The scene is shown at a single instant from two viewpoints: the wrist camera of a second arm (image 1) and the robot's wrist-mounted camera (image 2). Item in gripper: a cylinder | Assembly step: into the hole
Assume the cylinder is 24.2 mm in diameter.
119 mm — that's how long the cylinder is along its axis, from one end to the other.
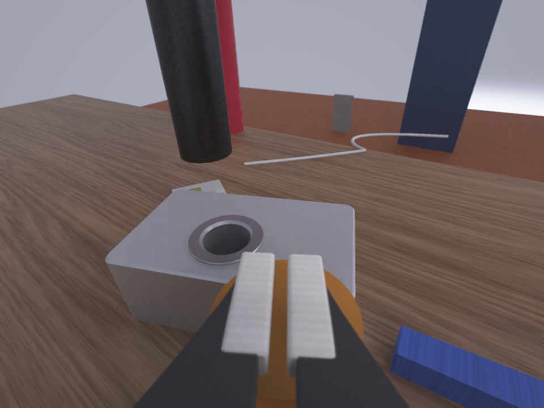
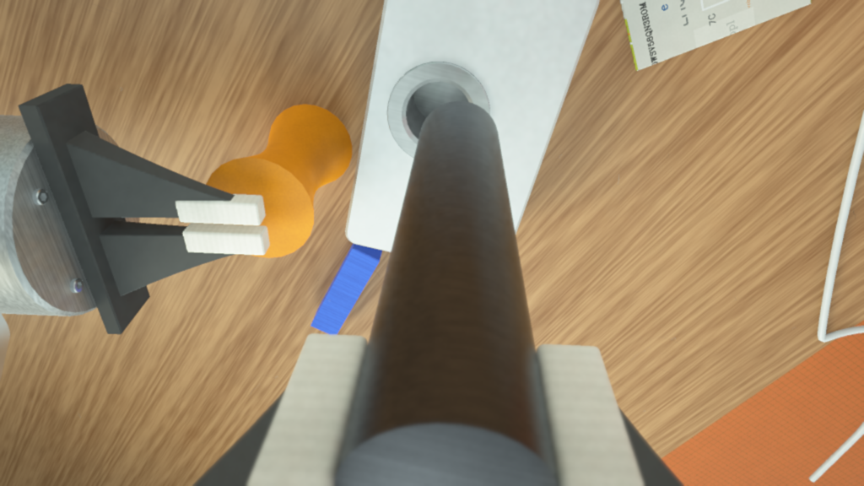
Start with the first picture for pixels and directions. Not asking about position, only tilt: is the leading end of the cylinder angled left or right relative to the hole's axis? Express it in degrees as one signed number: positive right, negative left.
-1
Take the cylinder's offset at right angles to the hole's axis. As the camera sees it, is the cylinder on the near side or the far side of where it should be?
the far side
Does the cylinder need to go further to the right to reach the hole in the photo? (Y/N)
Y
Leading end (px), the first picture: (206, 152)
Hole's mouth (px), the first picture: (226, 236)
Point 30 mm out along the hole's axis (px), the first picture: (218, 187)
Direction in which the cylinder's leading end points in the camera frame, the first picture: [0.03, 0.84, 0.53]
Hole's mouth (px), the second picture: (438, 116)
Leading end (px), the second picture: (458, 140)
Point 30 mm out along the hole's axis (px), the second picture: (434, 140)
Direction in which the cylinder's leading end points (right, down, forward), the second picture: [0.06, -0.50, 0.87]
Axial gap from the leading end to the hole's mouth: 44.1 mm
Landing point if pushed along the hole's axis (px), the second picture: (460, 104)
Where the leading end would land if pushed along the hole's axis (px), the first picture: (219, 226)
